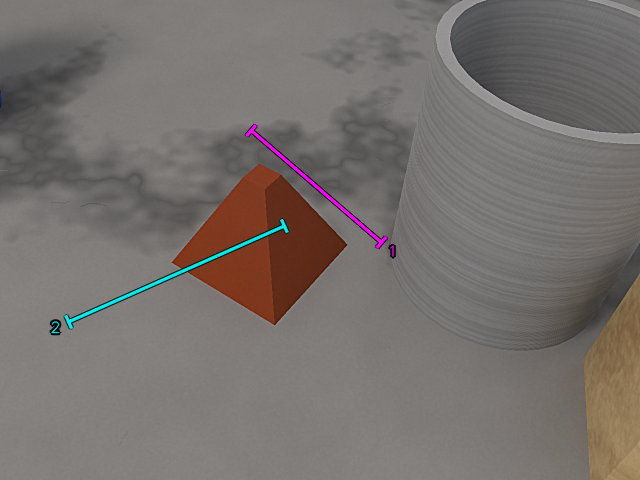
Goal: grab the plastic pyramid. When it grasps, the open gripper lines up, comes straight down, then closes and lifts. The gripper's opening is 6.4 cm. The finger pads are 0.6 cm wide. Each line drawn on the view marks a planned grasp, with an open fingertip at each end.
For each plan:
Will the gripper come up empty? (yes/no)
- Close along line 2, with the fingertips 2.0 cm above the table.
yes
